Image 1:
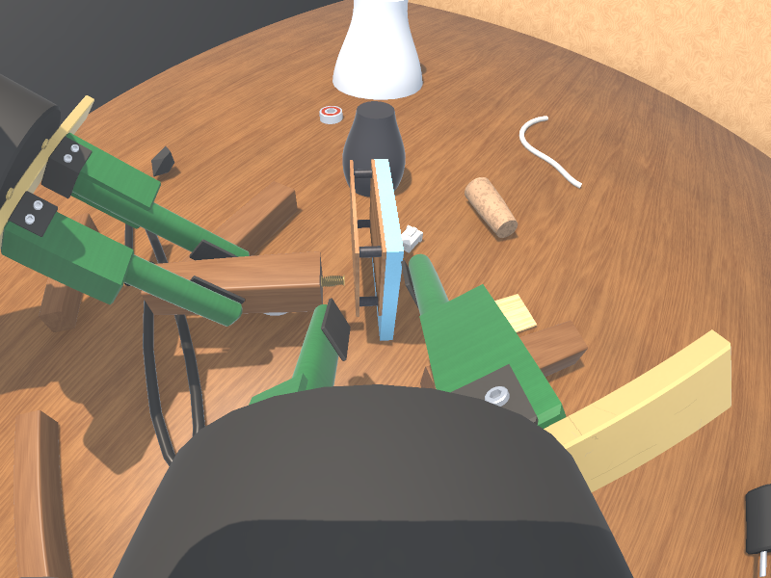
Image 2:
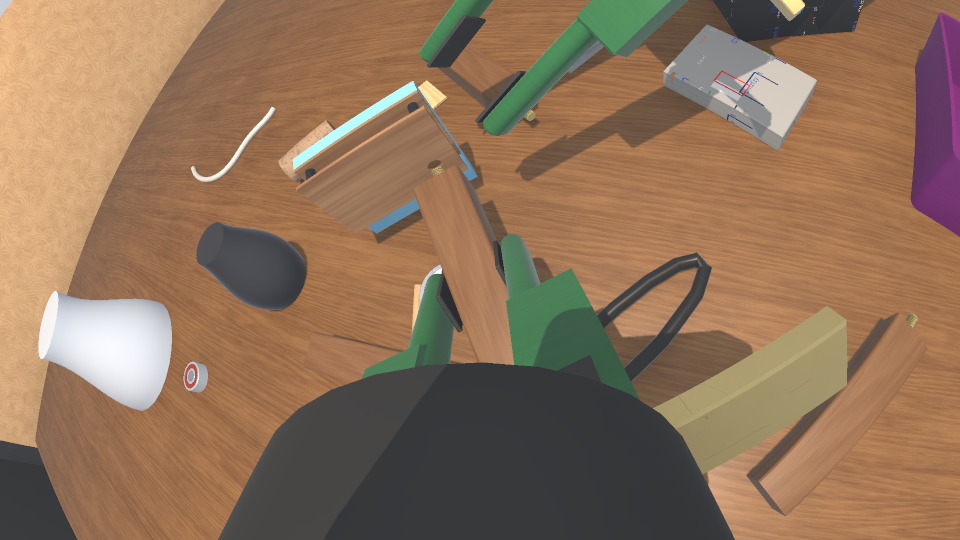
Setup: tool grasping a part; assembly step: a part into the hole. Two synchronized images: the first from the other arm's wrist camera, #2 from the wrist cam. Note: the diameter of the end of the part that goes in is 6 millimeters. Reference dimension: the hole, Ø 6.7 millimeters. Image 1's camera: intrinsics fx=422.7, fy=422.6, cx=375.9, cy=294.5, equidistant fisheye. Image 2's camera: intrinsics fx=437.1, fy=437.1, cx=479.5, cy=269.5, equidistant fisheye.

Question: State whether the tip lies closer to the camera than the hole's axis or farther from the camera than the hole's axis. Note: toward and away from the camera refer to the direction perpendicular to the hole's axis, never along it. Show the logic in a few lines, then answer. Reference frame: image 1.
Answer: Image 1: tip at (344, 280), hole at (354, 281)
Image 2: tip at (437, 171), hole at (434, 165)
Let g be the gap along the axis, d the offset away from image 1's camera, and s the offset downward in image 1
s ≈ -0.5 mm
In image 1 it looks 5.0 mm out along the axis: 1.0 g + 0.02 d = 5.0
In image 2 it looks 2.9 mm out along the axis: 0.75 g + 0.59 d + 0.3 s = 2.9
Solving: g = 5.0 mm, d = -1.2 mm
Answer: closer

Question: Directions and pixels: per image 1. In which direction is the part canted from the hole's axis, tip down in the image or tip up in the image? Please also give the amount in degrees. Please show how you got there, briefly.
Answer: Tip at (344, 280)
50 mm back along its center line: (246, 285)
If it were straight, that would be at (246, 285)
The difference has a component of 0.1 px up in the image
At about 1.98 px/mm, that's 0.1 / 1.98 = 0.1 mm
Its tail end leans asin(0.1 / 50) = 0° that way
Answer: 0°
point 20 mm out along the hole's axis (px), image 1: (314, 282)
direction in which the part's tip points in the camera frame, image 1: [1.00, -0.04, 0.07]
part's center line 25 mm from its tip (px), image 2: (453, 212)
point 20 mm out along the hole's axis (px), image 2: (447, 196)
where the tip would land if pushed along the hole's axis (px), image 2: (434, 164)
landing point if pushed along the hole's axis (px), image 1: (354, 280)

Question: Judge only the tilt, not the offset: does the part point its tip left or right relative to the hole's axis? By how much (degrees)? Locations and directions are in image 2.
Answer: 0°
